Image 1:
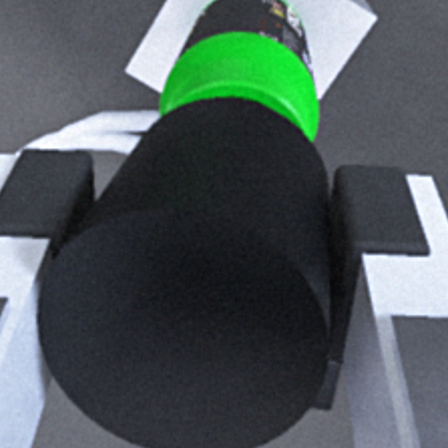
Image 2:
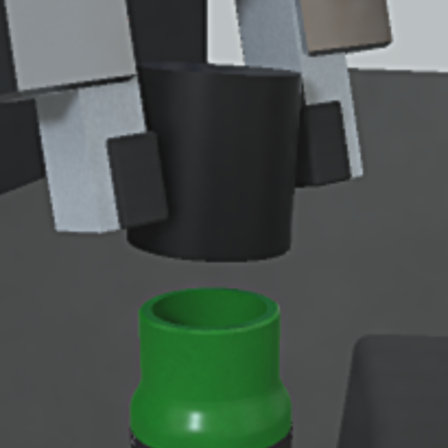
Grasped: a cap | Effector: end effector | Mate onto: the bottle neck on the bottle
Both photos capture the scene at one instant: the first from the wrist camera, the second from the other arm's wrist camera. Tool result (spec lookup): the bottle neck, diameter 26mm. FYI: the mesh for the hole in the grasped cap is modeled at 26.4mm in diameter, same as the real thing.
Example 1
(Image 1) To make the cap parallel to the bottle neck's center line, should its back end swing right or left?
right
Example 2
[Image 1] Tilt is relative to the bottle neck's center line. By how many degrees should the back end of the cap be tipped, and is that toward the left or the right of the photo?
4.7°, toward the right.
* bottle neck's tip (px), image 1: (232, 157)
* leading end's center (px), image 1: (227, 192)
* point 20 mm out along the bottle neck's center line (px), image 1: (223, 220)
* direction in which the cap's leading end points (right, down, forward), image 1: [0.11, -0.30, 0.95]
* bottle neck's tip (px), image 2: (209, 307)
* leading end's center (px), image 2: (208, 243)
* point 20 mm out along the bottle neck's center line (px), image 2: (207, 201)
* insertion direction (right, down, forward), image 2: [0.01, 0.98, 0.21]
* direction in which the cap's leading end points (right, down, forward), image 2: [-0.05, 0.99, 0.16]
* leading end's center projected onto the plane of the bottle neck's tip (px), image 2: (209, 307)
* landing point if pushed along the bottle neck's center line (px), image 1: (232, 157)
